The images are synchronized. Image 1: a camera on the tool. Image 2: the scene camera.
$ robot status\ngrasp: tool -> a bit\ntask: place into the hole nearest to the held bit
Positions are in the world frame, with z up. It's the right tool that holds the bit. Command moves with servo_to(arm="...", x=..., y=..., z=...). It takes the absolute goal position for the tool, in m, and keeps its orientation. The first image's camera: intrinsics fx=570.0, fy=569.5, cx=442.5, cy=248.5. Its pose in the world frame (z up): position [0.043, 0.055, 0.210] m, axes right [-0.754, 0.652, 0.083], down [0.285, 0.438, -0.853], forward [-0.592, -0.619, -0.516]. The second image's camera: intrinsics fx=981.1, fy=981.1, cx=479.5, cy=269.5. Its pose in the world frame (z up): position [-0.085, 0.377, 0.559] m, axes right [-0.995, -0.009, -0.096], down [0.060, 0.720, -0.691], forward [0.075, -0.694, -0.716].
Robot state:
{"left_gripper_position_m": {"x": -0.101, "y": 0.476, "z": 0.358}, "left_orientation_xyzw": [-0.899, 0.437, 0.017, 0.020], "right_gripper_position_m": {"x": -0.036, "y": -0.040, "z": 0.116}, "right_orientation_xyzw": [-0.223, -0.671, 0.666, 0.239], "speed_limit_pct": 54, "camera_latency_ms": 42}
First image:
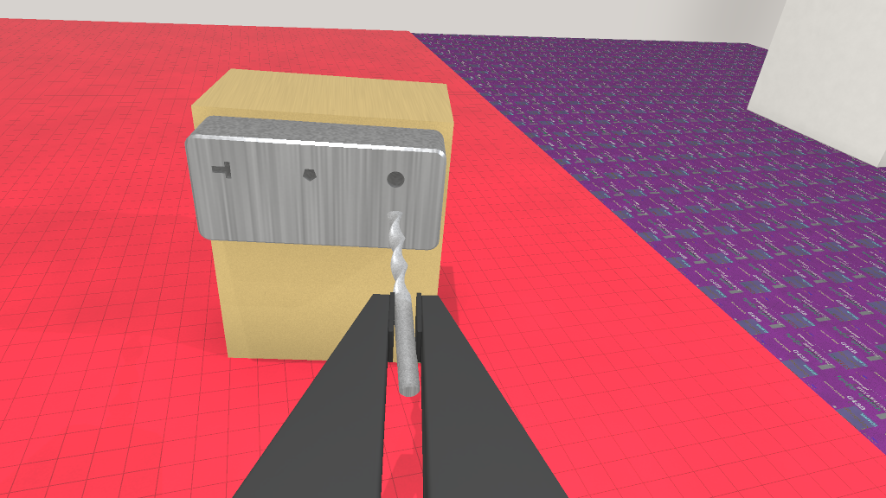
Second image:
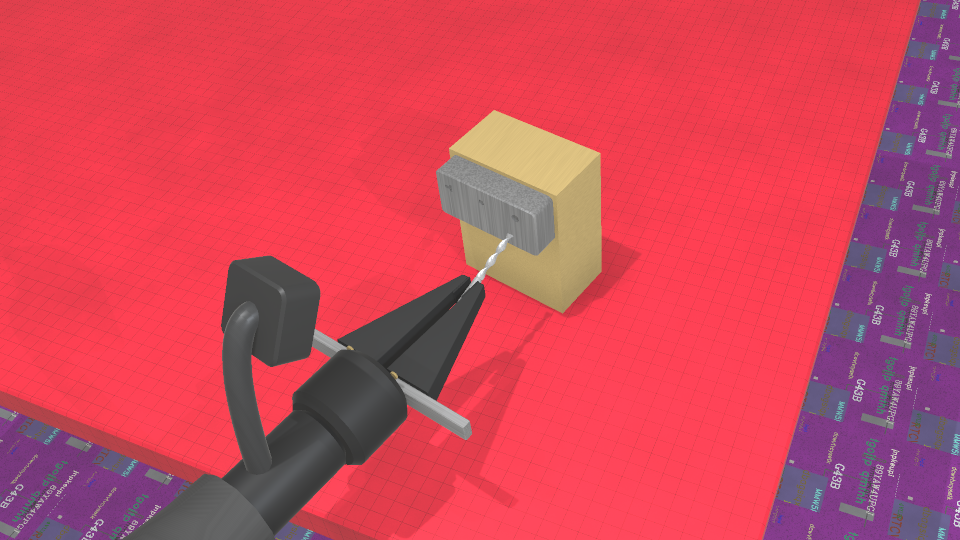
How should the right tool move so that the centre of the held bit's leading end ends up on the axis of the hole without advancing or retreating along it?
servo_to(arm="right", x=-0.036, y=-0.040, z=0.125)

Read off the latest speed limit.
54%

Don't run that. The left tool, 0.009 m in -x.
servo_to(arm="left", x=-0.110, y=0.476, z=0.358)
